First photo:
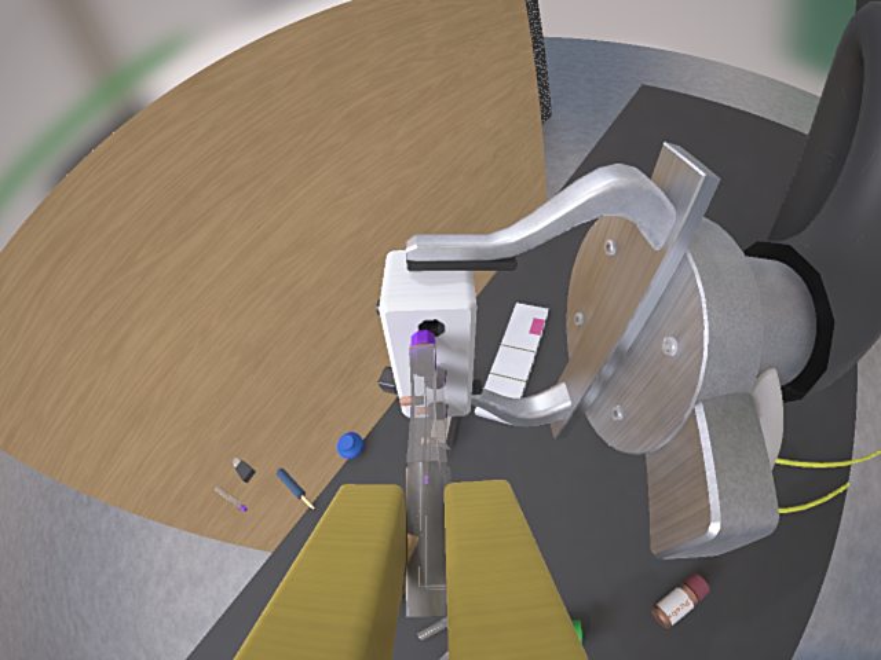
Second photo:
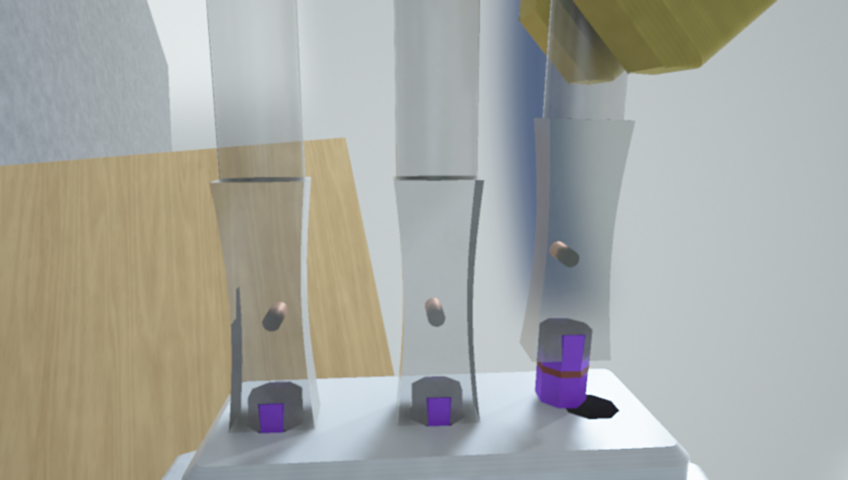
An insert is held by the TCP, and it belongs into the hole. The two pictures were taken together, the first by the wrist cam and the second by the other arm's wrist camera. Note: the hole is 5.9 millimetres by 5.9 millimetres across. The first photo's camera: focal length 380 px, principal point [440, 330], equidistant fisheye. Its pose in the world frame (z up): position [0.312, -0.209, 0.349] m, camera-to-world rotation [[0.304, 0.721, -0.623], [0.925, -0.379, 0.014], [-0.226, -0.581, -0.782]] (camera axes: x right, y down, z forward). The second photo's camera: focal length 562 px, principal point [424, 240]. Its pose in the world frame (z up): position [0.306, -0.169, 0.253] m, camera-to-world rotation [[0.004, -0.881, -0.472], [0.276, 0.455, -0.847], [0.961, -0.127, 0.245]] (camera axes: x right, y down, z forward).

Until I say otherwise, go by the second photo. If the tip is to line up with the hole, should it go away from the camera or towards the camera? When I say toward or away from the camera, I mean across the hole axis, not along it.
towards
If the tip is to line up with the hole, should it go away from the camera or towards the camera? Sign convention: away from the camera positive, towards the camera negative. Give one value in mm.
-0.9
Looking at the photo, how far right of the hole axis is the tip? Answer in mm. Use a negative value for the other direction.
-3.4
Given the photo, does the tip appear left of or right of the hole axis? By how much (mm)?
3.4 mm left
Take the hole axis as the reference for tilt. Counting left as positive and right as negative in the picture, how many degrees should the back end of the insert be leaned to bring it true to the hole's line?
2°
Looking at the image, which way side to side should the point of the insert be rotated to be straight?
Right
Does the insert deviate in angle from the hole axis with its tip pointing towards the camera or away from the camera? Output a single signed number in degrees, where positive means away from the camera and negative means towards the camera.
+1
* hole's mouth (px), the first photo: [431, 328]
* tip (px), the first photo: [423, 338]
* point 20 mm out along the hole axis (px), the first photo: [431, 408]
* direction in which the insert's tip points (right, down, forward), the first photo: [-0.04, -0.73, 0.68]
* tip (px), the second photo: [559, 396]
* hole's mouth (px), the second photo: [590, 406]
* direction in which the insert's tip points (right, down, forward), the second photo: [-0.02, 0.98, 0.21]
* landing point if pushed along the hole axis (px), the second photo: [559, 398]
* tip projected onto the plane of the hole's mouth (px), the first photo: [423, 337]
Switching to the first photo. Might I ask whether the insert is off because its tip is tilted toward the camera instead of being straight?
No
